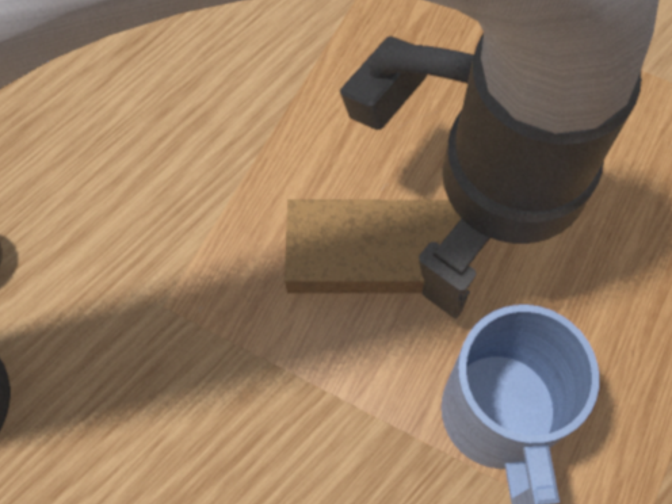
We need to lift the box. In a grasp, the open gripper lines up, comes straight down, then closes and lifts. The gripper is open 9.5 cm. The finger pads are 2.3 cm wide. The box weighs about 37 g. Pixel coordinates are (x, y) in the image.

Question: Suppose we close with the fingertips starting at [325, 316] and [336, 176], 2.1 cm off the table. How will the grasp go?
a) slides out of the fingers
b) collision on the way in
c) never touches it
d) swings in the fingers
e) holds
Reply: e
